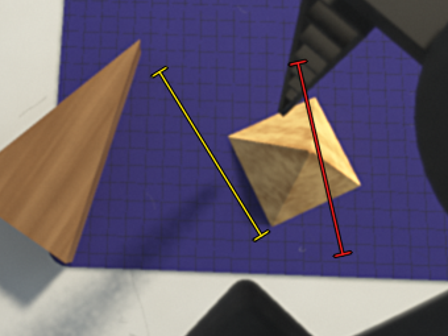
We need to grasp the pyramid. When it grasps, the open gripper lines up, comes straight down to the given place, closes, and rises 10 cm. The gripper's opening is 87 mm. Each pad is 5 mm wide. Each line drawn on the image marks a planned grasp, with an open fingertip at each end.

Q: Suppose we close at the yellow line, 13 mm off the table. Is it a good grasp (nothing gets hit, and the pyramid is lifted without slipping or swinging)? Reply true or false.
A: false
